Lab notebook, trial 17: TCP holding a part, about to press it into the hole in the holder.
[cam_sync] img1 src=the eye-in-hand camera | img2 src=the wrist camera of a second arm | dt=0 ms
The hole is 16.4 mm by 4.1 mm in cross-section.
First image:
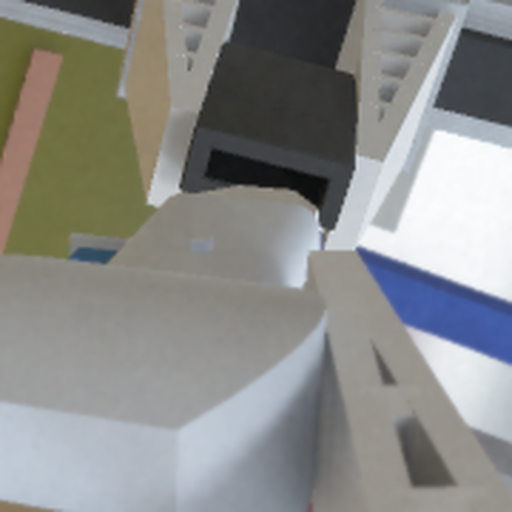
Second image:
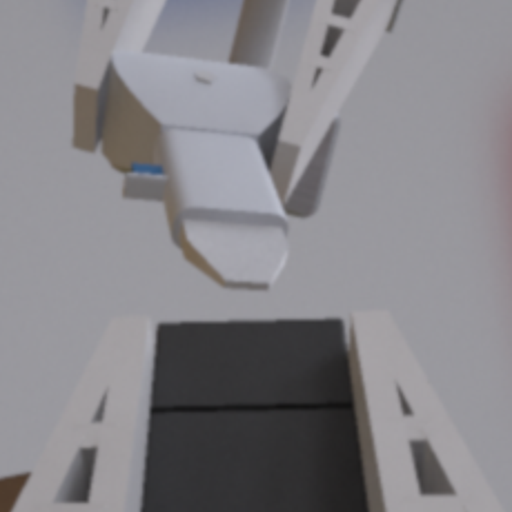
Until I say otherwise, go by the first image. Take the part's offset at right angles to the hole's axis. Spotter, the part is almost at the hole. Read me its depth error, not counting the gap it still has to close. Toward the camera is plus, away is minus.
+6.1 mm
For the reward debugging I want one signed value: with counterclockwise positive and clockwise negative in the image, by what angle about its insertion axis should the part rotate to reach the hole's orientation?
-14°
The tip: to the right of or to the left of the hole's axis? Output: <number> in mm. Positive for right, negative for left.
+0.4
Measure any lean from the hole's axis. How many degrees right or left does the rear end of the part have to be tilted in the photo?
10° right.
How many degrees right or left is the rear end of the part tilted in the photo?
10° left.
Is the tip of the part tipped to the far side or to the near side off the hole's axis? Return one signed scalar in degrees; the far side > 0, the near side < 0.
+1
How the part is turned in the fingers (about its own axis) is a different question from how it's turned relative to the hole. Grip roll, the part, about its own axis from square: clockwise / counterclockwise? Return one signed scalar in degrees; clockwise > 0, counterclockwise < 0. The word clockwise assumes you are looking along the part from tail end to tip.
+1
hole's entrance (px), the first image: (265, 178)
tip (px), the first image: (266, 193)
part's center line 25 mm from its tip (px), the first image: (211, 269)
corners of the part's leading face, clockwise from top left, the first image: (239, 185), (293, 190), (293, 201), (239, 196)
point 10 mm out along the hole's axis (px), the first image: (261, 205)
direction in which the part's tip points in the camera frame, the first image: [0.34, -0.43, 0.83]
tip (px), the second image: (247, 285)
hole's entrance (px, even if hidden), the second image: (250, 349)
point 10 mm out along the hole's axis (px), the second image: (249, 299)
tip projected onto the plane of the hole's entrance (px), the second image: (248, 385)
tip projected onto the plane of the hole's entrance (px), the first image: (275, 136)
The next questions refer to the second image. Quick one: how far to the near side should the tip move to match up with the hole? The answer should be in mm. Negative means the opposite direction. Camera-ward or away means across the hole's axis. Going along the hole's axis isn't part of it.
+6.1
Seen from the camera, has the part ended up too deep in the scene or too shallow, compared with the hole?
Too deep
